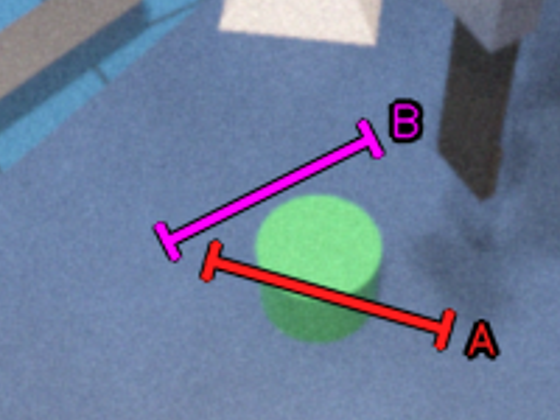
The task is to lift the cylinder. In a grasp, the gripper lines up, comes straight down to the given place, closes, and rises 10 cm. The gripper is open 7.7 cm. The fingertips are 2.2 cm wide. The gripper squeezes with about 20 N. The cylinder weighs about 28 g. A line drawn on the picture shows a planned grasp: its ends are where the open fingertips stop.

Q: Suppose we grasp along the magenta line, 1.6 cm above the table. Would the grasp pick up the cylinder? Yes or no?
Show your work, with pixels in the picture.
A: Open fingertips: [167, 241] and [370, 139]
Way in: clear.
Between the pads: nothing. They close 0.3 cm to the side of it.
Answer: No
